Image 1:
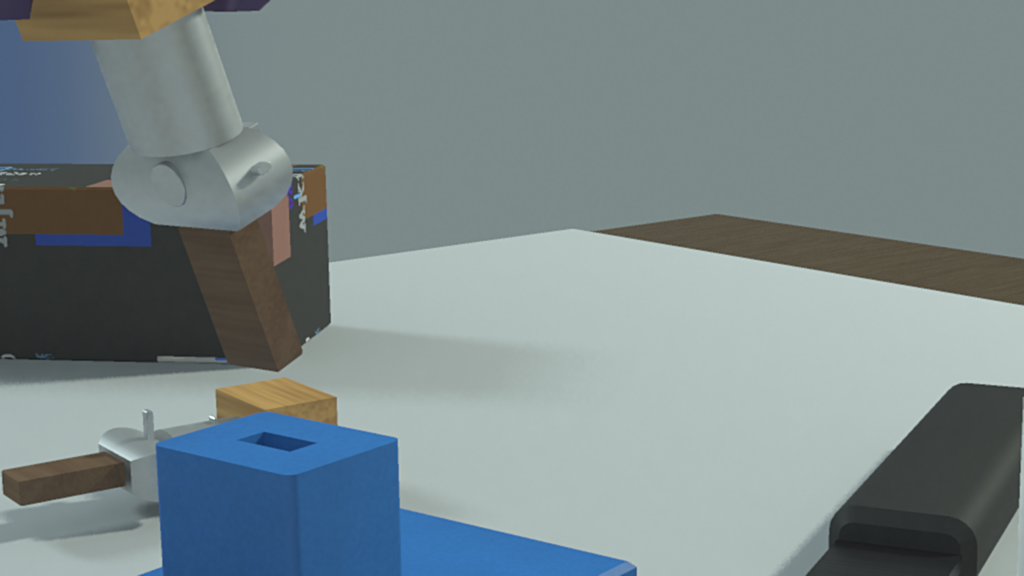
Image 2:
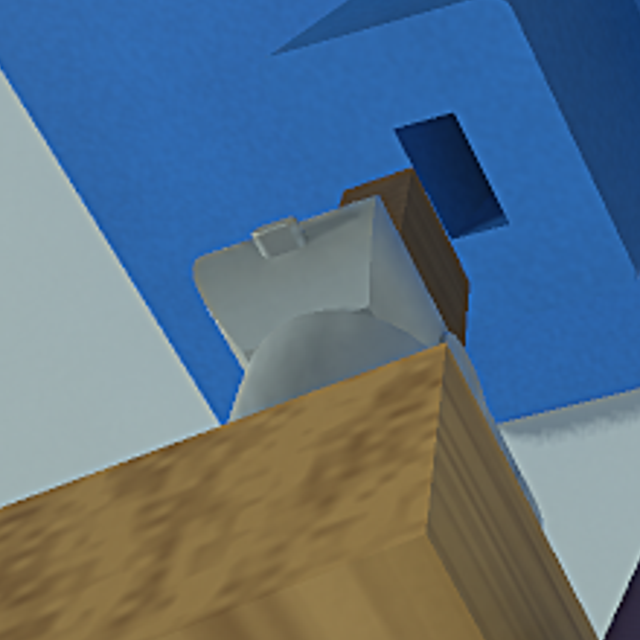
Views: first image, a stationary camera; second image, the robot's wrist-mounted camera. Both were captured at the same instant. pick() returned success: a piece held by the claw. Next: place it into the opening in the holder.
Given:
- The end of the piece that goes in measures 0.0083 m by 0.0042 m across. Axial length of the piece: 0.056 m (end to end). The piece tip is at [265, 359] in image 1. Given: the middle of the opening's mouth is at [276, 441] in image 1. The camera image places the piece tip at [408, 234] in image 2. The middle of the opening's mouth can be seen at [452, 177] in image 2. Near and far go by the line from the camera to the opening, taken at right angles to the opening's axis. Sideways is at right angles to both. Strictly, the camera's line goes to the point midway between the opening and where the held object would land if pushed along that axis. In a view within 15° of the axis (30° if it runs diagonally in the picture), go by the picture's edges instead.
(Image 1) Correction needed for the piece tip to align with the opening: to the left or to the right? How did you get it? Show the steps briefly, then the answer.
Tip at [265, 359], opening at [276, 441]
Gap along the axis ≈ 9.8 mm
Pushed straight in, it lands at [269, 444]
Its miss has a component of 7.3 px to the left
Scale that way ≈ 8.89 px/mm
Offset = 7.3 / 8.89 = 0.8 mm
Answer: Right
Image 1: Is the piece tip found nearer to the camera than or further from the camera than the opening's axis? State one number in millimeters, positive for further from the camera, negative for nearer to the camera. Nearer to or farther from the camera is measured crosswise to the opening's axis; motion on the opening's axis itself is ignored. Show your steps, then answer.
Image 1: tip at [265, 359], opening at [276, 441]
Image 2: tip at [408, 234], opening at [452, 177]
Let g be the gap along the axis, d the offset away from image 1's camera, and s the offset to the right in image 1
s ≈ -0.8 mm
In image 1 it looks 9.2 mm out along the axis: 0.96 g + 0.26 d = 9.2
In image 2 it looks 4.3 mm out along the axis: 0.55 g + 0.8 d + 0.26 s = 4.3
Solving: g = 9.9 mm, d = -1.2 mm
Answer: -1.2
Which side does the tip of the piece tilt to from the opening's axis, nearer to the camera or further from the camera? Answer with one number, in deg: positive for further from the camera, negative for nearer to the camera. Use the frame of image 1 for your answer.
12
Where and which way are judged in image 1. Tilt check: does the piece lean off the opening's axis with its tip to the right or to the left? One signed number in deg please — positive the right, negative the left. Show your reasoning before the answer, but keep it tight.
Tip at [265, 359]
30 mm back along its center line: [178, 114]
If it were straight, that would be at [254, 91]
The difference has a component of 75.7 px to the left
At about 9.45 px/mm, that's 75.7 / 9.45 = 8.0 mm
Its tail end leans asin(8.0 / 30) = 15° that way, so its tip points to the right
Answer: 15
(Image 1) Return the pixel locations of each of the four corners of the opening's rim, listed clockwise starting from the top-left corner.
[236, 440], [264, 431], [317, 442], [290, 451]
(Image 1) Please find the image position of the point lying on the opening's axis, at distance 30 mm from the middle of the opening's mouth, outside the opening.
[265, 179]
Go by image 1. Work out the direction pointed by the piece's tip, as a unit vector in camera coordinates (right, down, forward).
[0.25, 0.87, 0.41]
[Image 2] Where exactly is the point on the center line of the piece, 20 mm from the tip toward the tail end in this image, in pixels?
[383, 377]
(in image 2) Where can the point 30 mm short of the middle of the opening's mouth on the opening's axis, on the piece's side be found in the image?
[224, 418]
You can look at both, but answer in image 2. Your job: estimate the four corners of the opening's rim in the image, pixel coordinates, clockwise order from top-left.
[393, 129], [453, 112], [509, 224], [450, 240]
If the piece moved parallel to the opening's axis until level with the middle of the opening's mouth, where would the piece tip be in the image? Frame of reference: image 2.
[468, 170]
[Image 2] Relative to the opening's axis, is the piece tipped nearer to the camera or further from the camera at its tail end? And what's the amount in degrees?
16° nearer
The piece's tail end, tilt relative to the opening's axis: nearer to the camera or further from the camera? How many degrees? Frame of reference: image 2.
16° nearer
